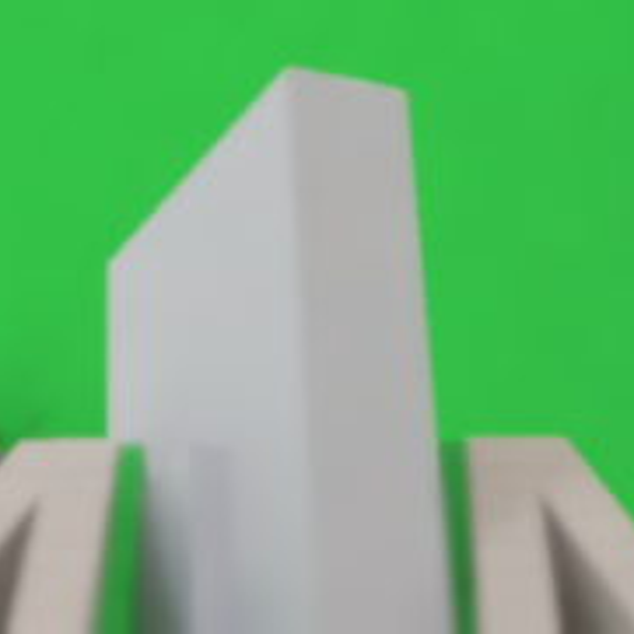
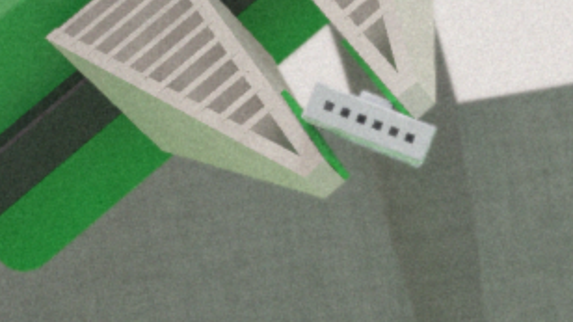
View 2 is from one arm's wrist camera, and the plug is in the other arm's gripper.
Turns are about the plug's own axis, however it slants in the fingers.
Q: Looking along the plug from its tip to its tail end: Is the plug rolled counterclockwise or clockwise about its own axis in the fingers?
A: Counterclockwise
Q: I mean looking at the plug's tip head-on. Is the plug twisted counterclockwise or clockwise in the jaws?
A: Counterclockwise
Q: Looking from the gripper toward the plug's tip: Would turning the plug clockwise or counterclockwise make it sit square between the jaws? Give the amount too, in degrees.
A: 28° counterclockwise
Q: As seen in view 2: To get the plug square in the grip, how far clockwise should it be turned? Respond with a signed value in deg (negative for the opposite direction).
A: 28
